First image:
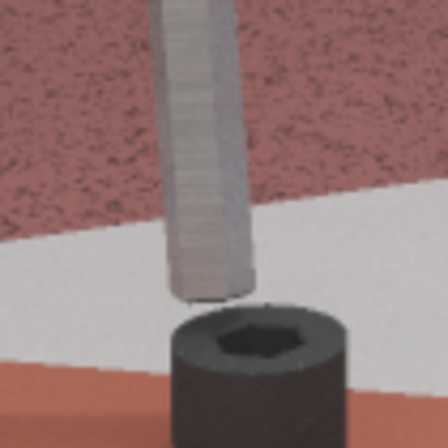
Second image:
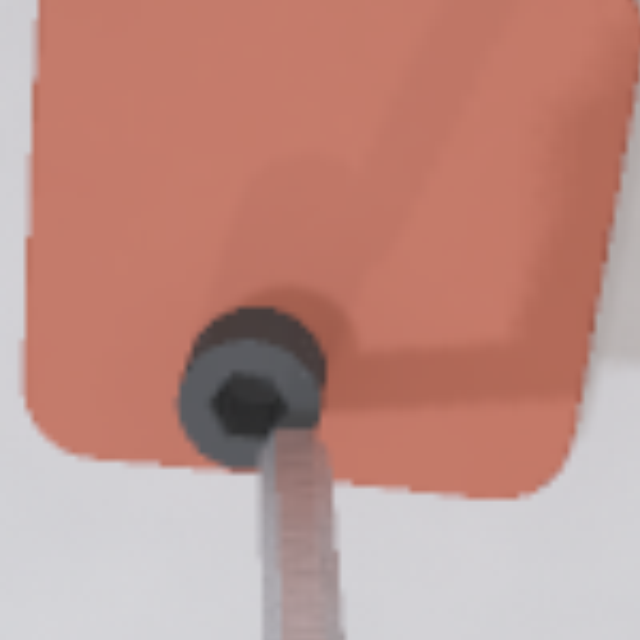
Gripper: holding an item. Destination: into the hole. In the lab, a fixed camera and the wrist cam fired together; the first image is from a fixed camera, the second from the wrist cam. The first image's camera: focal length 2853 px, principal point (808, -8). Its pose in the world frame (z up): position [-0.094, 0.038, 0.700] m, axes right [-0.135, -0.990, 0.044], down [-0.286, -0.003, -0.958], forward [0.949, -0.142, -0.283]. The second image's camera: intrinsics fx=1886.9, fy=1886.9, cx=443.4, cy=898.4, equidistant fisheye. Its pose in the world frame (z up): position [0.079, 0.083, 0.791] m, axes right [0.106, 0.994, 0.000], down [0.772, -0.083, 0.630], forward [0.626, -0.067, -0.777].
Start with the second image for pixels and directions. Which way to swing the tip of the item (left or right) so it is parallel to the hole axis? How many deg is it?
7° right
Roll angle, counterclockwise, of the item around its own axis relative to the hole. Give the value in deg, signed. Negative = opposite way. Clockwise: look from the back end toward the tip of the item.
7
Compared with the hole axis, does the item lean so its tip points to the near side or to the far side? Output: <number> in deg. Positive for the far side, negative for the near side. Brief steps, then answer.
If it were straight, the item would be seen about 26° from end-on
It's seen about 36° from end-on
Its back end leans 36 - 26 = 10° to the far side, so its tip points to the near side
Final answer: -10
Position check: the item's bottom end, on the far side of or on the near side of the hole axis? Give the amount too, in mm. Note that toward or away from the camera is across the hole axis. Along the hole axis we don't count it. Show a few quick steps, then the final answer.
The second image: tip at (293, 452), hole at (248, 407)
The first image: tip at (213, 296), hole at (259, 338)
Let g be the gap along the axis, d the offset away from the second image's camera, and s the offset to the right in the second image
s ≈ 6.2 mm
In the second image it looks 4.1 mm out along the axis: 0.42 g + 0.91 d - 0.03 s = 4.1
In the first image it looks 4.3 mm out along the axis: 0.92 g + 0.37 d + 0.14 s = 4.3
Solving: g = 2.3 mm, d = 3.7 mm
Final answer: 3.7 mm to the far side
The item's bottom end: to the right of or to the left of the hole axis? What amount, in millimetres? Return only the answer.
6.2 mm right
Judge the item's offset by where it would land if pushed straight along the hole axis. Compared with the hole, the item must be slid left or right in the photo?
Left
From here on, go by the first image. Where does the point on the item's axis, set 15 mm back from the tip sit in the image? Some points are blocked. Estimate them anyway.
(202, 145)
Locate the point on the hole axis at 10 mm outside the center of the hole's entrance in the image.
(258, 241)
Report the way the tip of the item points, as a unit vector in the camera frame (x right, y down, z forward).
[0.05, 0.99, 0.11]
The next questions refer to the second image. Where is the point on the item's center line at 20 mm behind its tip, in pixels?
(299, 557)
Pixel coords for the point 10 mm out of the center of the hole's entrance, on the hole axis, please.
(241, 443)
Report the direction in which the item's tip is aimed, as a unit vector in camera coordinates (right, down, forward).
[-0.09, -0.75, 0.65]
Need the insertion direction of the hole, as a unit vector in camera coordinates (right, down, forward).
[0.00, -0.63, 0.78]
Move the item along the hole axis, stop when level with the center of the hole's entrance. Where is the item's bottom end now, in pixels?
(295, 444)
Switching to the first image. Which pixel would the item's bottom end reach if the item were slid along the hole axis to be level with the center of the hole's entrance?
(213, 316)
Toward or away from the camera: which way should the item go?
Toward the camera
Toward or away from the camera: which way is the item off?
Away from the camera
